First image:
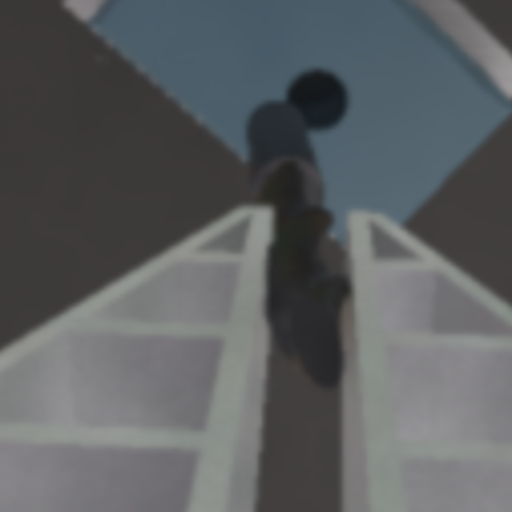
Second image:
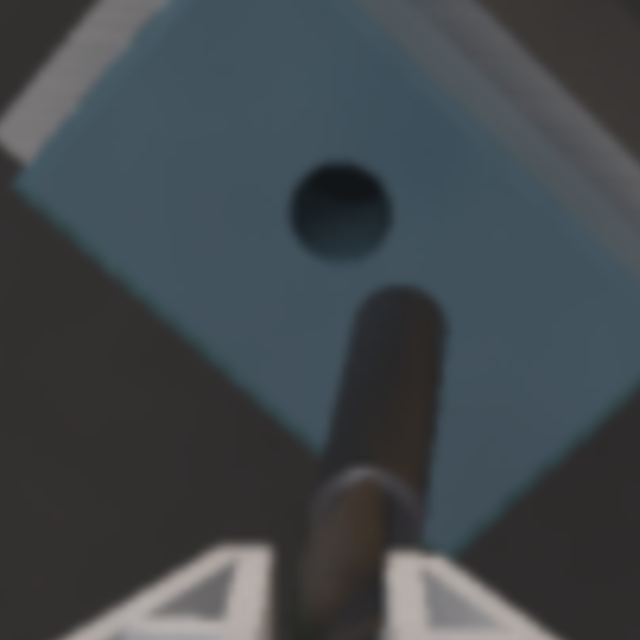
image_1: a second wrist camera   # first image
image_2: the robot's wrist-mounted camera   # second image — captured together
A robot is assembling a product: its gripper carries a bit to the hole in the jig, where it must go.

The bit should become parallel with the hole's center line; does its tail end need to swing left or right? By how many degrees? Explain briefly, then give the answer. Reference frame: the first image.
Leading end at (275, 128)
50 mm back along its center line: (291, 211)
If it were straight, that would be at (280, 230)
The difference has a component of 11.8 px right
At about 7.87 px/mm, that's 11.8 / 7.87 = 1.5 mm
Its tail end leans asin(1.5 / 50) = 2° that way, so its leading end points left
Final answer: 2 degrees left
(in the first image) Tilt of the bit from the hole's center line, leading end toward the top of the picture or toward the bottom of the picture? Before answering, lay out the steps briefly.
Leading end at (275, 128)
50 mm back along its center line: (291, 211)
If it were straight, that would be at (280, 230)
The difference has a component of 19.3 px toward the top of the picture
At about 7.45 px/mm, that's 19.3 / 7.45 = 2.6 mm
Its tail end leans asin(2.6 / 50) = 3° that way, so its leading end points toward the bottom of the picture
Final answer: down
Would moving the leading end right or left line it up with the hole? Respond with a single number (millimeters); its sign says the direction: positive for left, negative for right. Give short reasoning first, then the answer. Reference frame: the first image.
Leading end at (275, 128), hole at (317, 100)
Gap along the axis ≈ 29.6 mm
Pushed straight in, it lands at (273, 87)
Its miss has a component of 43.2 px left
Scale that way ≈ 5.3 px/mm
Offset = 43.2 / 5.3 = 8.2 mm
Final answer: -8.2
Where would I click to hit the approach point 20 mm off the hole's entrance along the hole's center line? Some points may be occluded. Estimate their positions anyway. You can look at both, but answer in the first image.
(322, 128)
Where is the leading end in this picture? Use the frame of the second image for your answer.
(400, 325)
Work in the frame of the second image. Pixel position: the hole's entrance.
(340, 213)
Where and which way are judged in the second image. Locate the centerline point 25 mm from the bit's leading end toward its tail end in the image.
(382, 434)
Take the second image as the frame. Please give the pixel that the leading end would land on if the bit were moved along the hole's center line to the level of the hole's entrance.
(410, 236)
